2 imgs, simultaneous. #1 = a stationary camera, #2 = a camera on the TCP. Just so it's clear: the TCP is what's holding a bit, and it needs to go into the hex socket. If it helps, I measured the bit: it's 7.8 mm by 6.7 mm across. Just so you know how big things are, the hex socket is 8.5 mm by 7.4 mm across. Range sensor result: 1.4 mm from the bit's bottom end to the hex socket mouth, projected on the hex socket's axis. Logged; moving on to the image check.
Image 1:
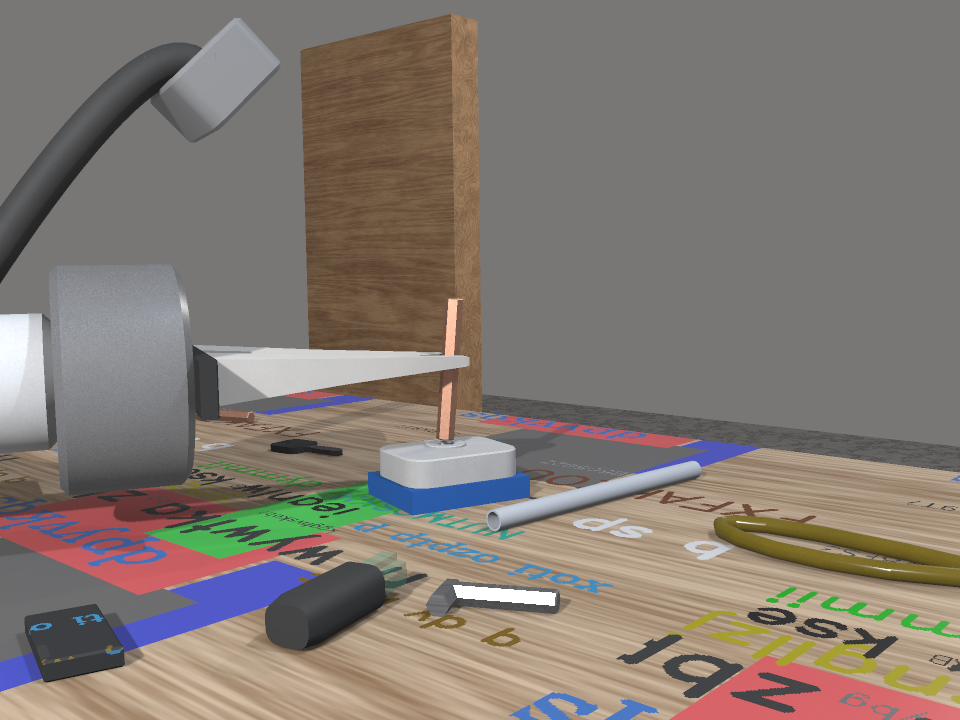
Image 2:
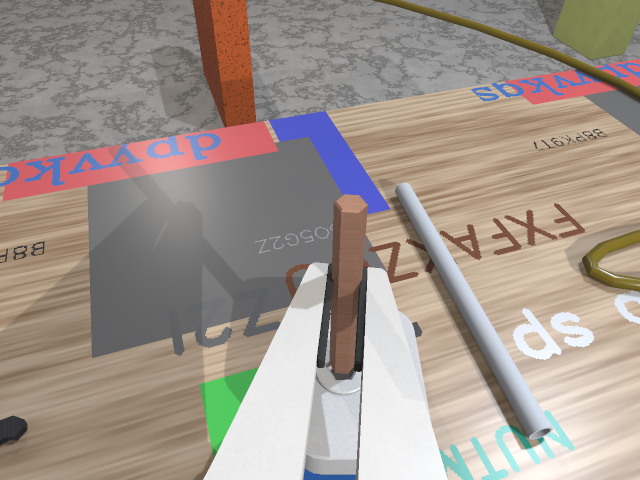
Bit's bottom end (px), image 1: (445, 439)
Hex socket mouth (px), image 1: (445, 442)
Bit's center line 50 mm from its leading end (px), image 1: (452, 322)
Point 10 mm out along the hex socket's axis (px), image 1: (445, 419)
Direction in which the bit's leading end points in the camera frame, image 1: [-0.07, 1.00, 0.04]
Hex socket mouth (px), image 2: (342, 367)
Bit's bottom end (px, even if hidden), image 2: (342, 364)
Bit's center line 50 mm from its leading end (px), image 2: (349, 236)
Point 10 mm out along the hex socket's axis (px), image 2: (344, 348)
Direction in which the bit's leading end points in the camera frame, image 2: [0.00, 0.77, 0.63]
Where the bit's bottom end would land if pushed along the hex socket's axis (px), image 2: (341, 367)
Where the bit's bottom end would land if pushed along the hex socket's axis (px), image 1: (445, 442)
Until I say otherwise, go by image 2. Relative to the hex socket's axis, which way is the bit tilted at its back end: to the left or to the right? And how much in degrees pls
Left, 1°
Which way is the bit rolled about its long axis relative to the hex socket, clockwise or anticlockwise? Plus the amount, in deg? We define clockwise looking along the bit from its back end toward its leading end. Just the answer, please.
Clockwise, 7°
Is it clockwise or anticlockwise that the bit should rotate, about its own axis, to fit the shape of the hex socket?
Anticlockwise
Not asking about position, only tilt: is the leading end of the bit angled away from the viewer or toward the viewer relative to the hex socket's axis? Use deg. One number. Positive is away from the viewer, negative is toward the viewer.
-5
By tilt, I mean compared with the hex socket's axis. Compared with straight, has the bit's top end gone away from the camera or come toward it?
Away
